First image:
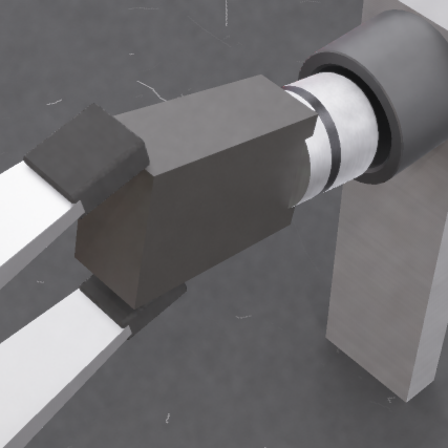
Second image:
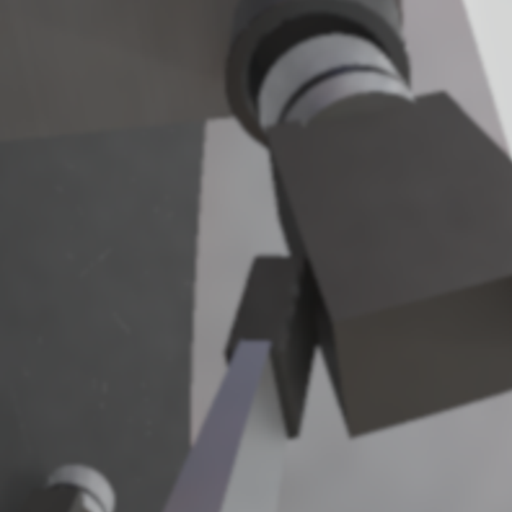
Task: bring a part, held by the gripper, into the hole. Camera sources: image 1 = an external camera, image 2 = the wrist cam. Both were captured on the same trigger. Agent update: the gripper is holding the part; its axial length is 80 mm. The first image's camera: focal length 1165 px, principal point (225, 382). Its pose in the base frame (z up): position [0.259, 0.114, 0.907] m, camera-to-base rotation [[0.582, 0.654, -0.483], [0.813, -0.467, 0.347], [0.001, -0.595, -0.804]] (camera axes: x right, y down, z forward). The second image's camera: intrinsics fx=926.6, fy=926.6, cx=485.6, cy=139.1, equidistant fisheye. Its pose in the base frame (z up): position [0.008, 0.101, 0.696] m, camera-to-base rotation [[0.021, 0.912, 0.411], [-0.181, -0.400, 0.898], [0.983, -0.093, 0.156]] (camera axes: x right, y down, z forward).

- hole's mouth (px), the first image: (347, 119)
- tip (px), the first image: (337, 125)
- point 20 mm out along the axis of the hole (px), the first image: (295, 153)
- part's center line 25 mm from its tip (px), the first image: (274, 152)
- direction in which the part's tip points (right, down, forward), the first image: [0.72, -0.40, 0.57]
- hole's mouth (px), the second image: (318, 82)
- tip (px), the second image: (327, 98)
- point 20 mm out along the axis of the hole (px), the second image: (320, 129)
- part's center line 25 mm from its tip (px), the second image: (361, 157)
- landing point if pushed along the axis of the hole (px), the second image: (326, 86)
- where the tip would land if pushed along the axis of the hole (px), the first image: (351, 117)
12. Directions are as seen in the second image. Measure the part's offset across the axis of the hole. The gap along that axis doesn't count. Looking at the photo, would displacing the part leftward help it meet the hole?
Yes
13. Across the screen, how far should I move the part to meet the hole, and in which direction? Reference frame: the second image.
1.7 mm to the left
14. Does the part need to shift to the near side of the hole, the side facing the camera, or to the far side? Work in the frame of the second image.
near
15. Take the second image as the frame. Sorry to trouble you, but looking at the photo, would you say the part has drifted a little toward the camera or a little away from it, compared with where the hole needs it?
away
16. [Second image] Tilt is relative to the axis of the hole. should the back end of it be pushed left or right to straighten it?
left
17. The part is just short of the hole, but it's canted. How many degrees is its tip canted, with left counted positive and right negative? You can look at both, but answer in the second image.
+13°
